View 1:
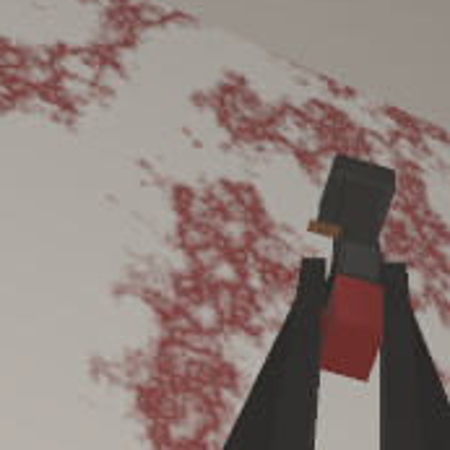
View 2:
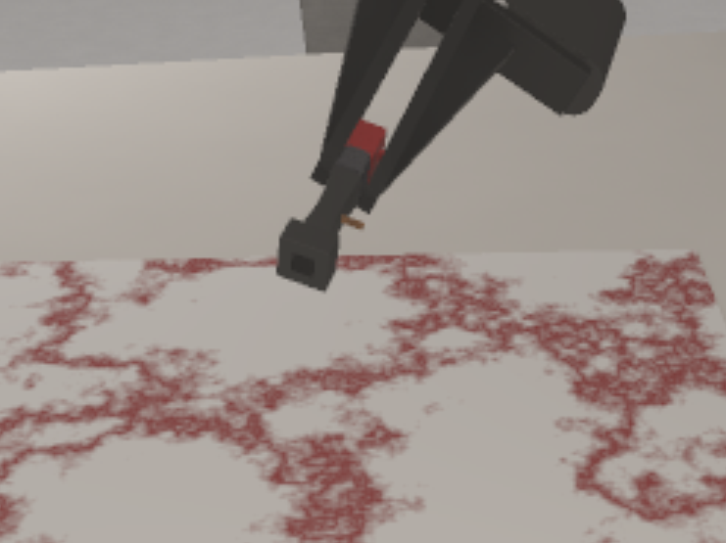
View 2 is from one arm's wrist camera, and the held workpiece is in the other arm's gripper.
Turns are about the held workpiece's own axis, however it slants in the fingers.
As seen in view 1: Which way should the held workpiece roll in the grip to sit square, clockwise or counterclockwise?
Counterclockwise
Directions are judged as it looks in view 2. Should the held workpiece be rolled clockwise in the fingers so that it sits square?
Yes
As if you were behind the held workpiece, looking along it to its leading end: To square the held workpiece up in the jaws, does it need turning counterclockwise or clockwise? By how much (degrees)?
Counterclockwise, 15 deg
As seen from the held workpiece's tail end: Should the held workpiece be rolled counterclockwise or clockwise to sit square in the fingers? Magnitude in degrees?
Counterclockwise, 15 deg
